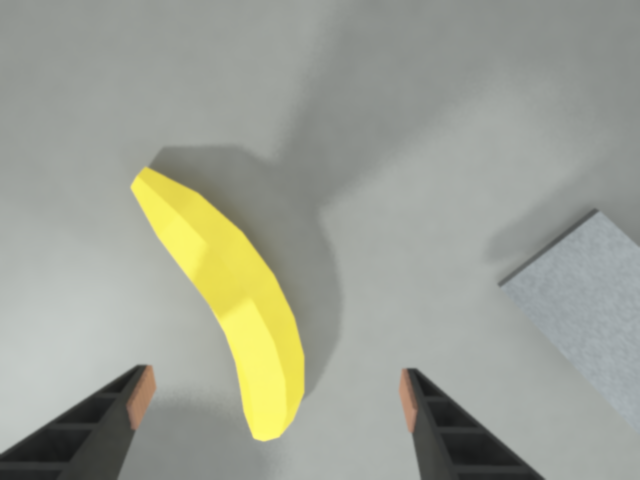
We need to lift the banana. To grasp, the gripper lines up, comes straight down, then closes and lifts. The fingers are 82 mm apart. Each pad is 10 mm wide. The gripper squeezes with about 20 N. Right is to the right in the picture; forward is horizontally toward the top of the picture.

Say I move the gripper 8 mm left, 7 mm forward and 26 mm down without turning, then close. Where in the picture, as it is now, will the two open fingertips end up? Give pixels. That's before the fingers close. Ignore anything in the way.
(154, 312) and (367, 315)

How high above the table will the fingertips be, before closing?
9 mm

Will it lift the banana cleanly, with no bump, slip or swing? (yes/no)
yes
